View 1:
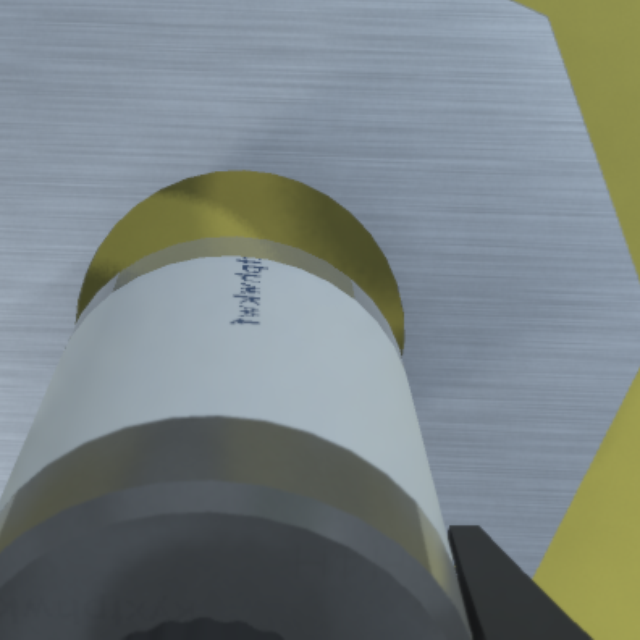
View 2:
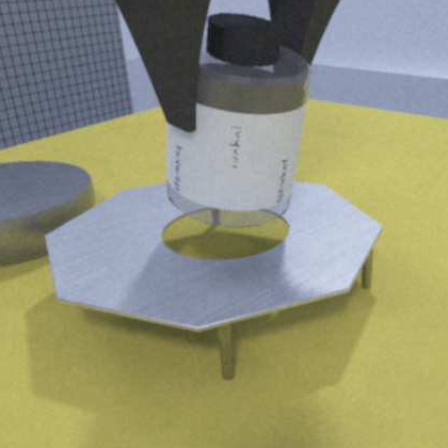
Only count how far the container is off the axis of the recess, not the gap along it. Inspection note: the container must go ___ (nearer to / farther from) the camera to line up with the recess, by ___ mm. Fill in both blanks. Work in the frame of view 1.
Nearer to, 4.1 mm
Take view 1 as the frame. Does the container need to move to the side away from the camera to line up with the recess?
No
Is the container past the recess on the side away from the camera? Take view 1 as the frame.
Yes
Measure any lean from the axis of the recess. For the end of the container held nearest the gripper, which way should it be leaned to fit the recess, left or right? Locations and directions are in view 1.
left
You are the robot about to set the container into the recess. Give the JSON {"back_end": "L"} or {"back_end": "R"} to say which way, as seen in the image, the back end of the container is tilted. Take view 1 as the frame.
{"back_end": "R"}
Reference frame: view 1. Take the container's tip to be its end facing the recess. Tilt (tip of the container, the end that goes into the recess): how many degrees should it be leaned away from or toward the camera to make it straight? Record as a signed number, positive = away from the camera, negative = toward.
11.3°
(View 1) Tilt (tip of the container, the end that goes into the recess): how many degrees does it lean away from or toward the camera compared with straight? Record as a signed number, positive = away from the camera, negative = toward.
-11.3°
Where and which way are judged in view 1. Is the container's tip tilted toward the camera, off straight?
Yes.
